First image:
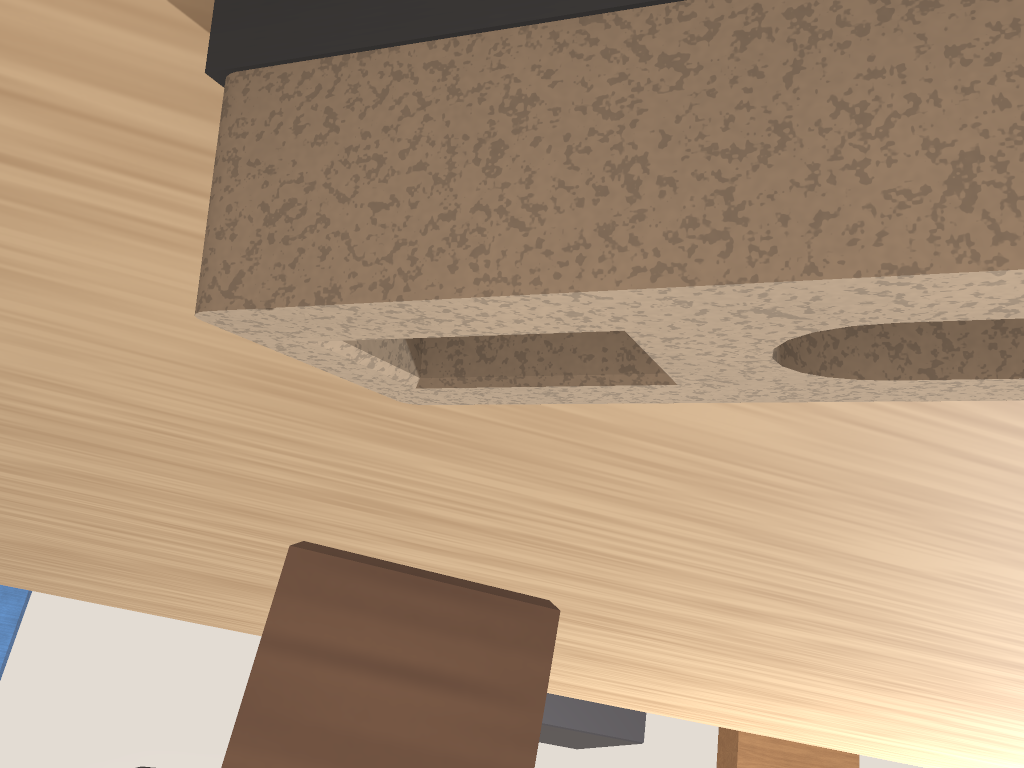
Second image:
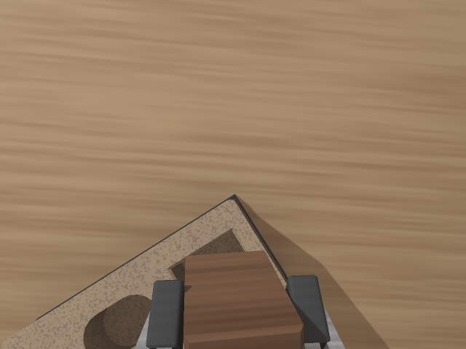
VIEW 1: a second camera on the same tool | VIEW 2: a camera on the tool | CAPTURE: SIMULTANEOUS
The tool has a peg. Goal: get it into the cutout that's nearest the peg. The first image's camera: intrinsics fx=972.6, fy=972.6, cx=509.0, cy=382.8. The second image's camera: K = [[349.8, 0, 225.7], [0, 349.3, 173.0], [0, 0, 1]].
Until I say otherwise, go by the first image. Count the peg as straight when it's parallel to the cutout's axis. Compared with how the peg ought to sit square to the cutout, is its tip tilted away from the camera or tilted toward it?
Away from the camera

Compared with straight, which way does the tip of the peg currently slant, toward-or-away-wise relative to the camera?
Away from the camera
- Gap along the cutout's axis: 22.5 mm
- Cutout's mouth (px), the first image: (503, 364)

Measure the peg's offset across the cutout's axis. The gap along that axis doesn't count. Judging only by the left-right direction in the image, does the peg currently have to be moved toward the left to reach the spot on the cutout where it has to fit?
No

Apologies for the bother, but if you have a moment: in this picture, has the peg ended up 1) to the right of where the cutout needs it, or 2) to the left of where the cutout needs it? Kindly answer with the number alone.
2
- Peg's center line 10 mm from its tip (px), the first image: (394, 694)
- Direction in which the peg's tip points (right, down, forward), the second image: [-0.10, -0.18, 0.98]
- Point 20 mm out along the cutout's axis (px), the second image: (207, 285)
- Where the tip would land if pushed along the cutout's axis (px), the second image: (230, 263)
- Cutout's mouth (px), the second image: (214, 272)
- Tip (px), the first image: (419, 590)

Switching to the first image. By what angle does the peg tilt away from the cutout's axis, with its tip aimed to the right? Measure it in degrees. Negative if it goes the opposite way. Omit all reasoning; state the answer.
8.2

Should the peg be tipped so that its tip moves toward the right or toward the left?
Its tip should move toward the left.
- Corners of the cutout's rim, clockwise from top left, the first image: (326, 344), (616, 334), (666, 383), (419, 386)
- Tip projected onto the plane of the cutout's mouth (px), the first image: (437, 365)

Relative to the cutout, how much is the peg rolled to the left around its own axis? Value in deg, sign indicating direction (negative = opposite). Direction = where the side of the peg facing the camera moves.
-30.0
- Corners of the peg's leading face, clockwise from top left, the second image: (188, 257), (260, 252), (261, 293), (191, 299)
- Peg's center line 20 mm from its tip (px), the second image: (233, 311)
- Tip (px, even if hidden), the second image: (225, 275)
